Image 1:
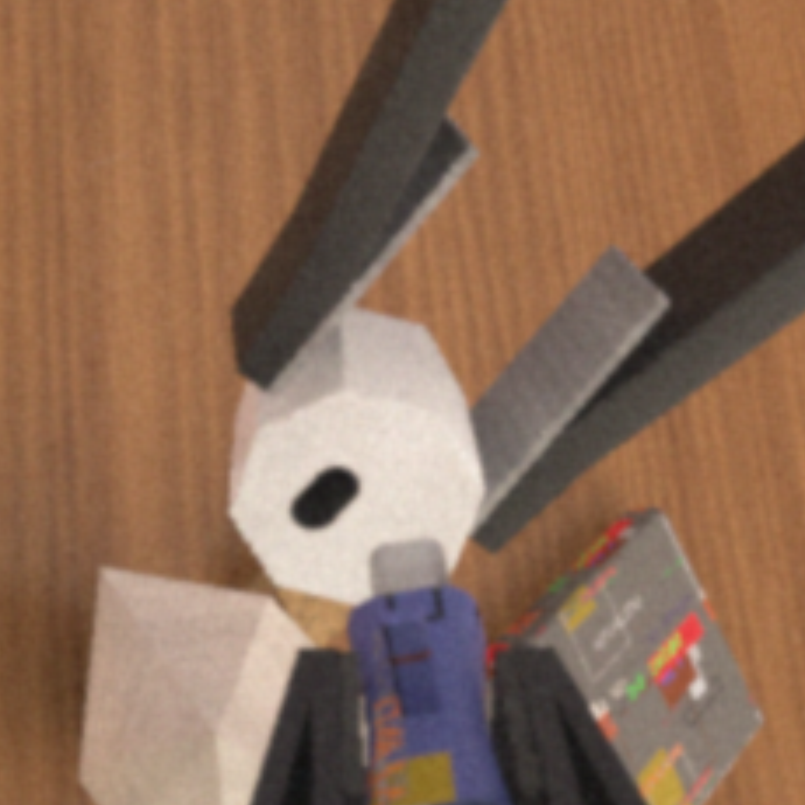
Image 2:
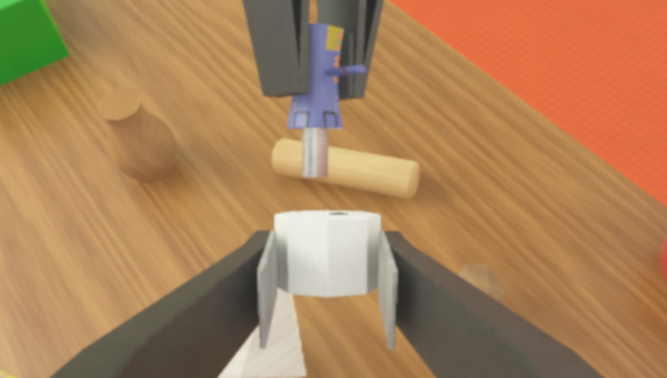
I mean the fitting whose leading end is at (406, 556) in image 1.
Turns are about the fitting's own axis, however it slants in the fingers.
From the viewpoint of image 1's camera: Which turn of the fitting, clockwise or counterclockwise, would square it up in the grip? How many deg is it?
Clockwise, 10.8°
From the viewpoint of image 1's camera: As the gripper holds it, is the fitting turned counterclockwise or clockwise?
Counterclockwise
